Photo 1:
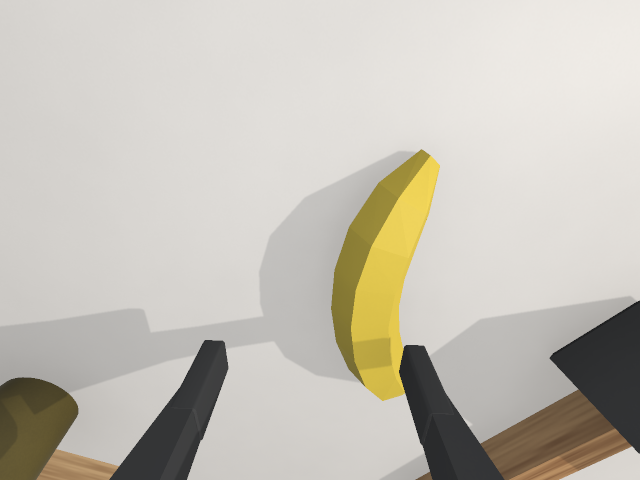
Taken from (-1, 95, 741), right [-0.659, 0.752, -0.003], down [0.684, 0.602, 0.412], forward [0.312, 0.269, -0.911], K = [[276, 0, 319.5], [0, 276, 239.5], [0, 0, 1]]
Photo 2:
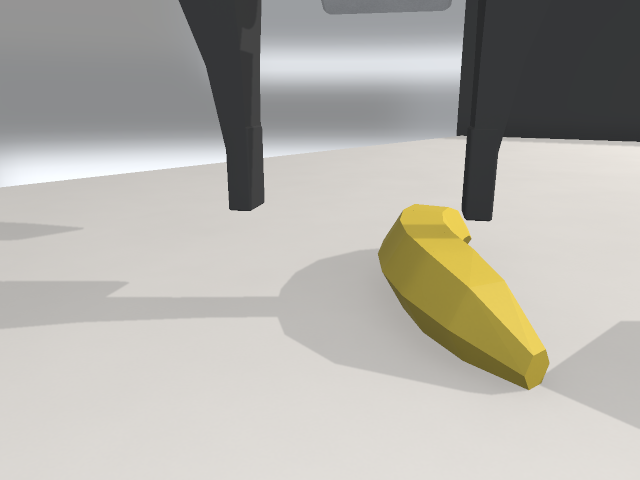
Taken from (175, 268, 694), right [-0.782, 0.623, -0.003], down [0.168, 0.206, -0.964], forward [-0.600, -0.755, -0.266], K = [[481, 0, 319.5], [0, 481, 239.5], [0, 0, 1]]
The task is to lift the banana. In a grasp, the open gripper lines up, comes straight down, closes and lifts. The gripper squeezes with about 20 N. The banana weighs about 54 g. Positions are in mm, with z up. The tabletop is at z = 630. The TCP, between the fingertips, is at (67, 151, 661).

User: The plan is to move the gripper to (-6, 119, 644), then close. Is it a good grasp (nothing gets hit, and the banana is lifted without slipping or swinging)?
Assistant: No.

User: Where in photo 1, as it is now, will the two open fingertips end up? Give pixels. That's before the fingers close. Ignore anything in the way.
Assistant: (281, 151) and (484, 157)
